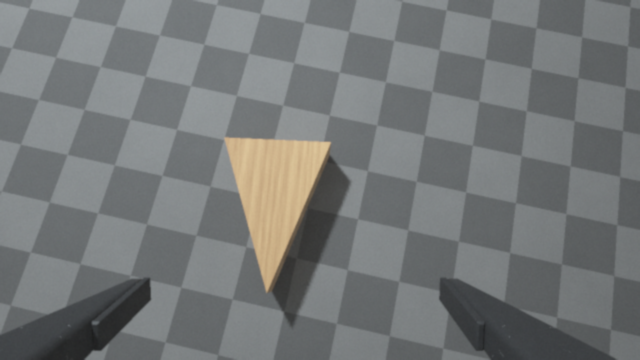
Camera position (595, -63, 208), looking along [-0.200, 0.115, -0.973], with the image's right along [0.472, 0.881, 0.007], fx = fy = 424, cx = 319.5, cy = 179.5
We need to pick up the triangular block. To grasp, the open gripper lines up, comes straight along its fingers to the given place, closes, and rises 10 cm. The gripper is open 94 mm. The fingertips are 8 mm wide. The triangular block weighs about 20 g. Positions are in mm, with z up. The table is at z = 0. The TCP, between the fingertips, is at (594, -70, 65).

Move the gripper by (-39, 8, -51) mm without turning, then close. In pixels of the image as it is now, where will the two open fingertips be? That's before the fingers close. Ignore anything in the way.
(176, 200) and (379, 200)

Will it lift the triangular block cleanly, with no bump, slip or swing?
Yes.

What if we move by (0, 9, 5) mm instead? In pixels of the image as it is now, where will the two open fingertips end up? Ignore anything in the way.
(170, 275) and (466, 275)

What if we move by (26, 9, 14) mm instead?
(198, 357) and (528, 357)
